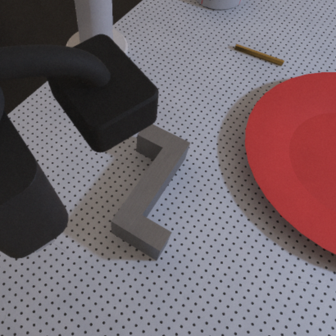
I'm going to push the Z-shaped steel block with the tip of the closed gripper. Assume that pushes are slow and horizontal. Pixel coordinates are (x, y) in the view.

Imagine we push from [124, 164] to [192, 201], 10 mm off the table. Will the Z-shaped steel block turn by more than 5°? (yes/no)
yes
